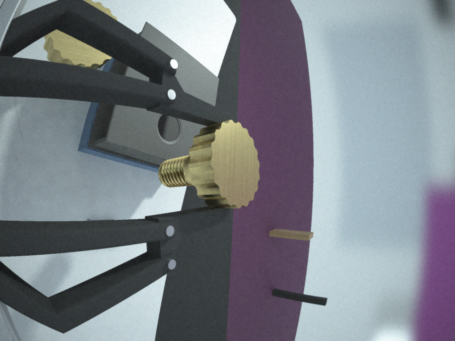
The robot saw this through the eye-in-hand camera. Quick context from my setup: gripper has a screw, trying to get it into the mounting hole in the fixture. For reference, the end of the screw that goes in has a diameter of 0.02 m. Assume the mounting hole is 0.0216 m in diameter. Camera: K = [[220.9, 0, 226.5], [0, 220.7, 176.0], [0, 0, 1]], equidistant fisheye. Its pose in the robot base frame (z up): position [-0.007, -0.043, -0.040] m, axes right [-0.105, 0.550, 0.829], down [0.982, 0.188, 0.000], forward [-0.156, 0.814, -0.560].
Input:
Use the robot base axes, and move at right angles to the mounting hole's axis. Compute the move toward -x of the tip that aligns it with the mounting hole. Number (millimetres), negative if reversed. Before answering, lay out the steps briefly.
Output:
Move toward the bottom of the picture ≈ -33.5 mm, along [0.93, 0.36, 0.00]
Move further from the camera ≈ 8.2 mm, along [-0.36, 0.93, 0.00]
x: -33.5 × 0.93 + 8.2 × -0.36 = -34.1 mm
=> 34.1
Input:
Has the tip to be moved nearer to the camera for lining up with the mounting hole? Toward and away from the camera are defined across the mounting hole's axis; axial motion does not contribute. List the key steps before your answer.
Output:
Tip at x=168, y=173, mounting hole at x=169, y=127
Gap along the axis ≈ 1.9 mm
Pushed straight in, it lands at x=166, y=173
Its miss has a component of 8.5 px nearer to the camera
Scale that way ≈ 1.03 px/mm
Offset = 8.5 / 1.03 = 8.3 mm
=> no
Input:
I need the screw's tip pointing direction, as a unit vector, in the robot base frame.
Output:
[0.08, 0.04, -1.00]
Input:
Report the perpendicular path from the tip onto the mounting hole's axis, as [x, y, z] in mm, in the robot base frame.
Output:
[-34.2, -4.4, 0.0]
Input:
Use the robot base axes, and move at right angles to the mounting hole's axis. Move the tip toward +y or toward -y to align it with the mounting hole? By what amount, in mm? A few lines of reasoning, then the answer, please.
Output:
Move toward the bottom of the picture ≈ -33.5 mm, along [0.93, 0.36, 0.00]
Move further from the camera ≈ 8.2 mm, along [-0.36, 0.93, 0.00]
y: -33.5 × 0.36 + 8.2 × 0.93 = -4.4 mm
=> -y, 4.4 mm
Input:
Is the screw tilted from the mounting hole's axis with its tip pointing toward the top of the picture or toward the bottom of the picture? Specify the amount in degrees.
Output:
down, 5°
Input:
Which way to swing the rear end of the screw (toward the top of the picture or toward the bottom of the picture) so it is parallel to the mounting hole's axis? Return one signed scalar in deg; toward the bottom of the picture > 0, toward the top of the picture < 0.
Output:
5
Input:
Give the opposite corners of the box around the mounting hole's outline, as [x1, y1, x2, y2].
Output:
[158, 112, 180, 141]
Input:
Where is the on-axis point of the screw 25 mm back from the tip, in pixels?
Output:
x=193, y=170
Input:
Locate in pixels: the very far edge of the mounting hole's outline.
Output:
x=180, y=126
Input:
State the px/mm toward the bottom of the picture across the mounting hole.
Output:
1.3
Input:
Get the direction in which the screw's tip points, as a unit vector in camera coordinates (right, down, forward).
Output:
[-0.81, 0.08, 0.58]
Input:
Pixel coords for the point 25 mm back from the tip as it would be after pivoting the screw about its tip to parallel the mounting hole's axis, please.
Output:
x=194, y=173
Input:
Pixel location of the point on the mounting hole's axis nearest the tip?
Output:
x=171, y=126
